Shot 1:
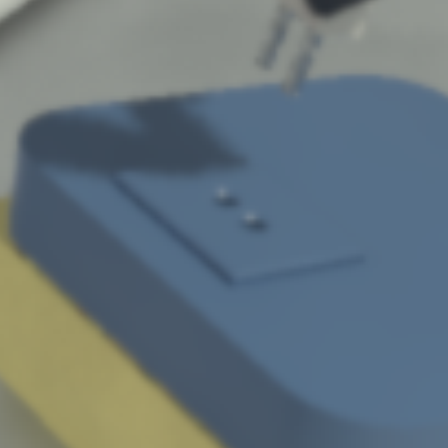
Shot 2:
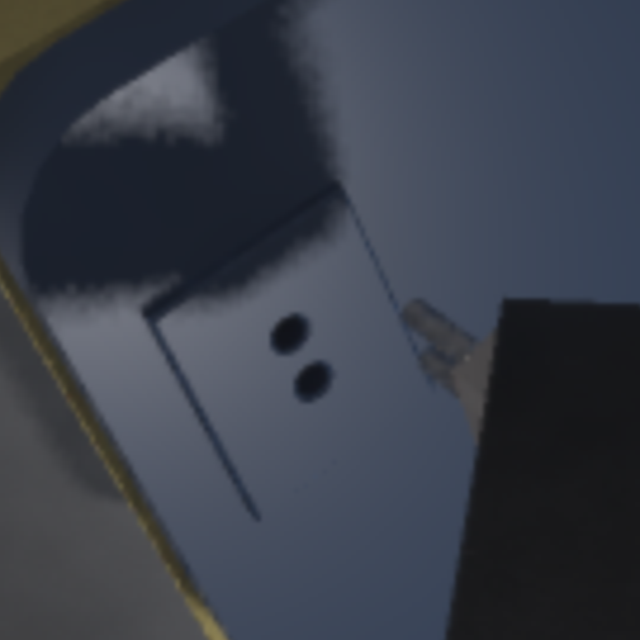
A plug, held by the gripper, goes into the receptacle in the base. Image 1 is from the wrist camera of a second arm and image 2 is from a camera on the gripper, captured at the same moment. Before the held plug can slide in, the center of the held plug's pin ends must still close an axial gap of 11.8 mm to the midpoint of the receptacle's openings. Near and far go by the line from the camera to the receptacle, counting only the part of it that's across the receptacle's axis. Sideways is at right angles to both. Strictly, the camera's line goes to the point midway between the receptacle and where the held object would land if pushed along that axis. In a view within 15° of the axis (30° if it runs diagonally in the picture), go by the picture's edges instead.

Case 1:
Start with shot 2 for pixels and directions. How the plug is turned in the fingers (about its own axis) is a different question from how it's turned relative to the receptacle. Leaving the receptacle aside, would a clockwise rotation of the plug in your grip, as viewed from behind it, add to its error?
No
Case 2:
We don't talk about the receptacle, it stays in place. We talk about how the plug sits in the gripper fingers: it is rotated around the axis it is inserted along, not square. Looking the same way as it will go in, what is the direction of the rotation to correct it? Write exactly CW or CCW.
CW
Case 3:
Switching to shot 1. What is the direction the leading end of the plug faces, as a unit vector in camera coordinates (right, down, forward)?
[-0.40, 0.75, 0.53]
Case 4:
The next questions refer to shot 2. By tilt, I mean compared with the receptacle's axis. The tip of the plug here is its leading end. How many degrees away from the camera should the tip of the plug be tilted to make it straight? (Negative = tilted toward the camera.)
9°
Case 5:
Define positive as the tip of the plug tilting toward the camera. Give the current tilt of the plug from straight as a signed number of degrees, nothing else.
9
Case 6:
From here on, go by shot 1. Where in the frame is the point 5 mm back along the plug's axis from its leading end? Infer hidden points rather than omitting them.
[293, 35]
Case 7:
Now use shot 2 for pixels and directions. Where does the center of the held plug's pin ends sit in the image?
[420, 334]
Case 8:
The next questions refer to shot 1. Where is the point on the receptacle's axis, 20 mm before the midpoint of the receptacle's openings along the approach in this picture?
[275, 30]
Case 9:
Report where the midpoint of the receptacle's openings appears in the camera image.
[239, 211]
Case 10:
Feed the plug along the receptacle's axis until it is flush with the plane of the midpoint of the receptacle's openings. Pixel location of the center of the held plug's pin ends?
[255, 179]
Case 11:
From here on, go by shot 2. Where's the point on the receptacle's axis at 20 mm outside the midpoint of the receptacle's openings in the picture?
[434, 505]
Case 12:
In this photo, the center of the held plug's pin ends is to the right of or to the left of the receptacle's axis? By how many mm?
right, 7.2 mm
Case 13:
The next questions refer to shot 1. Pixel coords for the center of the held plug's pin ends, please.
[275, 77]
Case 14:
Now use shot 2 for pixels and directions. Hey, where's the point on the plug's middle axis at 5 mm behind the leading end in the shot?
[467, 369]
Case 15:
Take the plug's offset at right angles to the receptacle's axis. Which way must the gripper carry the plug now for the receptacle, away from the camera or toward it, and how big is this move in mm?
Away from the camera, 3.9 mm.
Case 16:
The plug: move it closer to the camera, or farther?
Farther
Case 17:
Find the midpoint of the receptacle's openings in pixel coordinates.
[302, 358]
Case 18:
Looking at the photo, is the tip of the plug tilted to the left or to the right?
To the left.
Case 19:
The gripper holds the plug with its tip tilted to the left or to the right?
The tip is tilted to the left.
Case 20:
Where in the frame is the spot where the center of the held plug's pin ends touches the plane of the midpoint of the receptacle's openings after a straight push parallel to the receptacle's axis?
[343, 259]
